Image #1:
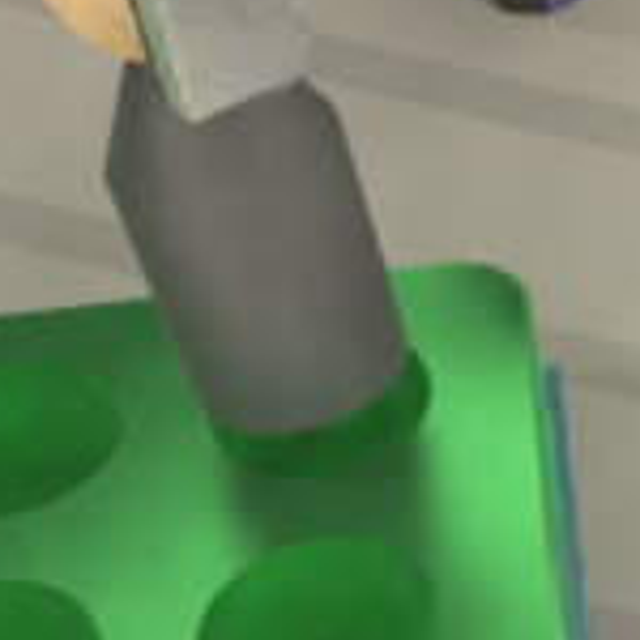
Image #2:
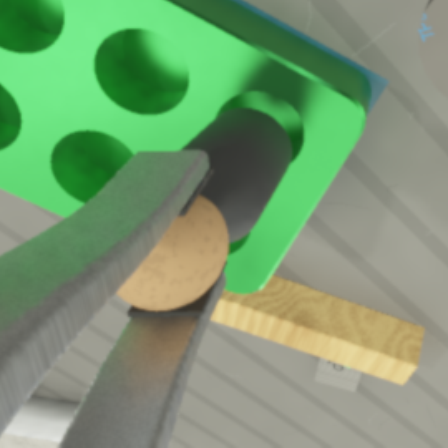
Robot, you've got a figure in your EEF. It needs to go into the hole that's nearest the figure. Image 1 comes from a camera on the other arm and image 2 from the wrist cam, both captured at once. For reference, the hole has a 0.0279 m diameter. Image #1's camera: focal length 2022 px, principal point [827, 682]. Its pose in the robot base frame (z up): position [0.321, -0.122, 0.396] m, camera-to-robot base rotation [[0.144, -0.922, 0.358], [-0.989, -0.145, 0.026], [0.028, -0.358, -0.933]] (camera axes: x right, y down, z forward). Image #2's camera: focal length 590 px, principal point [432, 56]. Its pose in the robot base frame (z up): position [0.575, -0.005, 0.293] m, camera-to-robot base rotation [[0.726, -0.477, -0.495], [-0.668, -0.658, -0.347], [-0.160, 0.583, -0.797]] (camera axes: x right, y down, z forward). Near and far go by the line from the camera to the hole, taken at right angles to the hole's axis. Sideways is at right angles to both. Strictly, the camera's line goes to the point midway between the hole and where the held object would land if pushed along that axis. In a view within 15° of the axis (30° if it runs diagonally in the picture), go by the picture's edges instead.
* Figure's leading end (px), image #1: [303, 368]
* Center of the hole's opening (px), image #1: [320, 400]
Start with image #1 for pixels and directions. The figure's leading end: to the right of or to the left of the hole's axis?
Left
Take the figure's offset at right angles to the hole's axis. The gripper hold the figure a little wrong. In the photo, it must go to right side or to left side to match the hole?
Right side
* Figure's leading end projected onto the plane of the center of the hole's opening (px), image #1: [316, 413]
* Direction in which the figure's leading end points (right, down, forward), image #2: [0.00, -0.22, 0.98]
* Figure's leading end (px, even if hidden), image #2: [247, 149]
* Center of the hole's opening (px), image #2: [259, 133]
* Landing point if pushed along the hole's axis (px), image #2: [254, 137]
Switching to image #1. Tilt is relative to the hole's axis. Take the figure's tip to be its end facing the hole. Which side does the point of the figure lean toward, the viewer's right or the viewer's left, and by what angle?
The viewer's right, 3°
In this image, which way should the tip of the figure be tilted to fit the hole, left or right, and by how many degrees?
Left, 3 degrees
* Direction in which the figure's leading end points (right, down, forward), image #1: [0.11, 0.70, 0.71]
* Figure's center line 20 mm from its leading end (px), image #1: [252, 227]
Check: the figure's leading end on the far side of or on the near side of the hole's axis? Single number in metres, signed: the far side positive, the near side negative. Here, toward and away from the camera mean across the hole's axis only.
-0.002
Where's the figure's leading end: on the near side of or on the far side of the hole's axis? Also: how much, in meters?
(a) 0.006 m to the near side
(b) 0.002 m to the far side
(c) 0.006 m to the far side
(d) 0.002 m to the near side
d
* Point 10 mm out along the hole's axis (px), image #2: [250, 149]
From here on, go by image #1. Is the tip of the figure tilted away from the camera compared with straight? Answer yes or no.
no
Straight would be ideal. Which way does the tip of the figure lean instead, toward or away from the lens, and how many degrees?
Toward the lens, 7°
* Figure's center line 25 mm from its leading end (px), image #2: [217, 186]
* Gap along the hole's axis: 0.007 m
